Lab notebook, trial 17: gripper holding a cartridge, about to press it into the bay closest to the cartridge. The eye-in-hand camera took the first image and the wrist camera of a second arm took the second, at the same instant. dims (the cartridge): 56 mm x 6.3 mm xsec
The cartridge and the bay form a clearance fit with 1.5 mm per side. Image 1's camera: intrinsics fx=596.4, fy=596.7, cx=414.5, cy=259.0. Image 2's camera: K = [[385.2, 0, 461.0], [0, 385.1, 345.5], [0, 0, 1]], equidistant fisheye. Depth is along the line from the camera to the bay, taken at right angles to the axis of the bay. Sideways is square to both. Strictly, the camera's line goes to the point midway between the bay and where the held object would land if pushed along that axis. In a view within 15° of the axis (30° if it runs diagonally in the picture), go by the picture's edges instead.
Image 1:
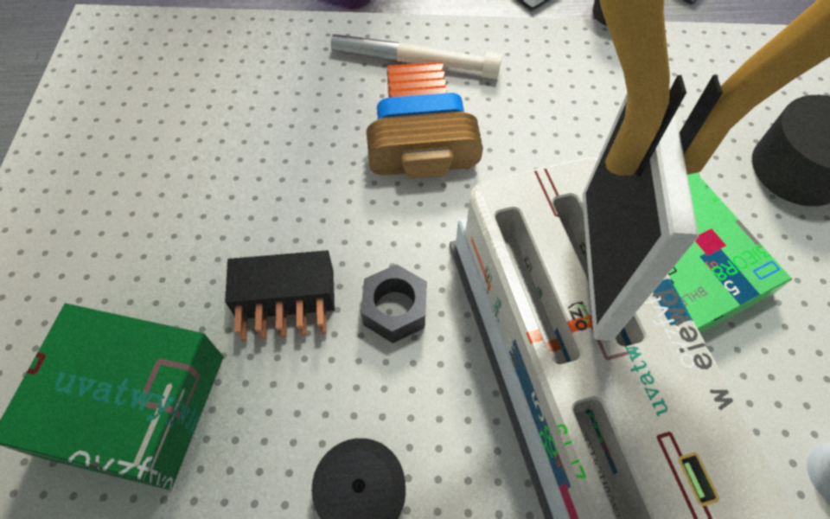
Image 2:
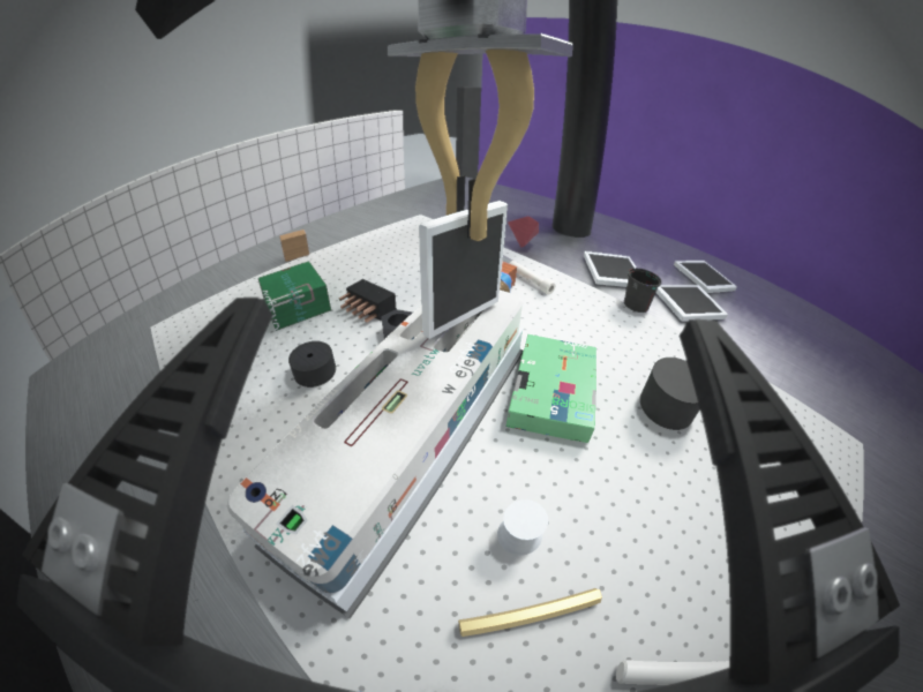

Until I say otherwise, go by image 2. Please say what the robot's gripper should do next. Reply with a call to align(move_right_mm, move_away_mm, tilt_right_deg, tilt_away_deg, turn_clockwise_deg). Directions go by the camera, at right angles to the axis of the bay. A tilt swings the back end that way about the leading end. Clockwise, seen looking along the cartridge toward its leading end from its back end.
align(1.0, -0.1, 0, 0, -19)
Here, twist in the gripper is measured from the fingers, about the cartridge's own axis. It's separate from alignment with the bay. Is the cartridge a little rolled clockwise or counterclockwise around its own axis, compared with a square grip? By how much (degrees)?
Clockwise, 4°
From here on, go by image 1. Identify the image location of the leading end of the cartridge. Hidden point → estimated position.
(596, 262)
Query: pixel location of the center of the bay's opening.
(596, 265)
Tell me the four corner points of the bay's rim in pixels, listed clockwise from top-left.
(551, 198), (575, 193), (647, 340), (620, 347)
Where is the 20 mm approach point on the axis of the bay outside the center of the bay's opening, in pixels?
(613, 234)
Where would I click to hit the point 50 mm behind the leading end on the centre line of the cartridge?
(648, 173)
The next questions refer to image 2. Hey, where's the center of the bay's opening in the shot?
(464, 321)
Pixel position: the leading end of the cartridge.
(462, 317)
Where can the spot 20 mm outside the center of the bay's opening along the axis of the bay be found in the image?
(465, 292)
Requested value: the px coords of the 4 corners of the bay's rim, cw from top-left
(478, 295), (491, 299), (447, 352), (432, 347)
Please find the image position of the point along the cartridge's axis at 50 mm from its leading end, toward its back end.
(465, 238)
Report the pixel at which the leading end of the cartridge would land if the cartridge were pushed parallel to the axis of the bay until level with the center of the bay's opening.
(462, 321)
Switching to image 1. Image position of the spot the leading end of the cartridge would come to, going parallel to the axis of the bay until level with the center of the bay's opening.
(594, 266)
